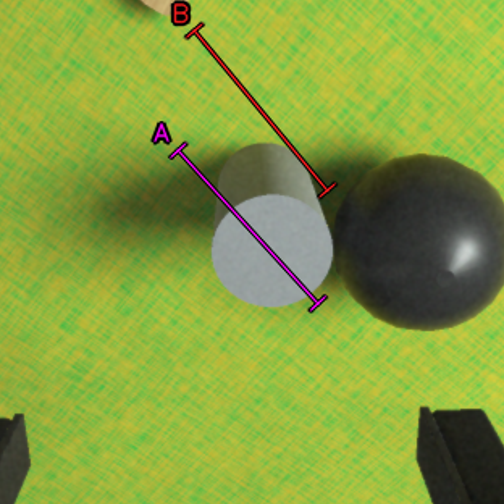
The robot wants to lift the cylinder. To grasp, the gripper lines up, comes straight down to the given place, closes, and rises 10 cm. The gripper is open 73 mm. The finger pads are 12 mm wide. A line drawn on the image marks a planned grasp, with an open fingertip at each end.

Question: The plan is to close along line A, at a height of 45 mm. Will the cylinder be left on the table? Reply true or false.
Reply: false
